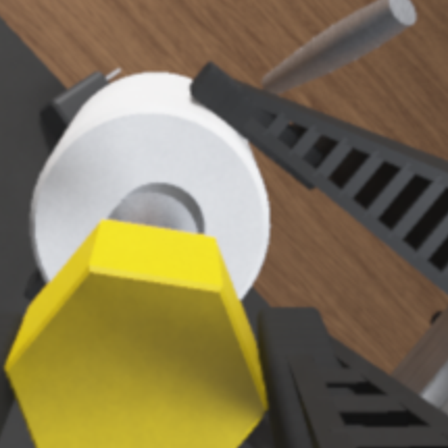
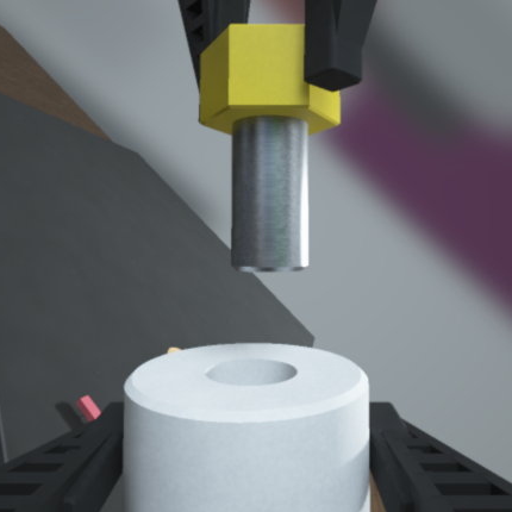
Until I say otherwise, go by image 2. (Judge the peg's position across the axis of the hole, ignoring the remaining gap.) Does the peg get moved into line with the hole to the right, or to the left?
left

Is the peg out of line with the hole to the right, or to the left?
right

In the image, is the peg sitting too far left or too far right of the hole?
Right

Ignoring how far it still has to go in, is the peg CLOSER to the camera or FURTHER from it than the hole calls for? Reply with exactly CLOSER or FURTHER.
FURTHER
